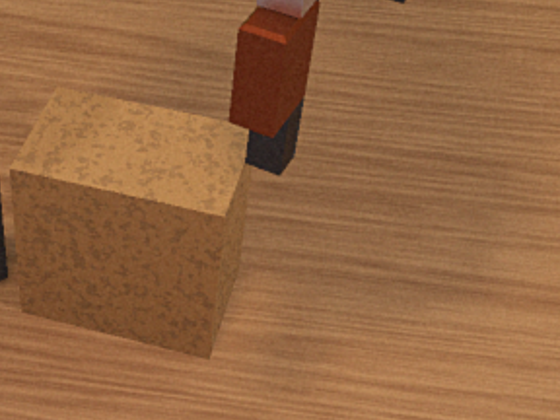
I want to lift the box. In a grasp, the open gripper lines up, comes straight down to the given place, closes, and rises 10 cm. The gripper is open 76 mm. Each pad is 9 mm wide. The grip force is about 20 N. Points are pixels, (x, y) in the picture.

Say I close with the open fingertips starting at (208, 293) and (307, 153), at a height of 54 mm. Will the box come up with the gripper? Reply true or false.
false
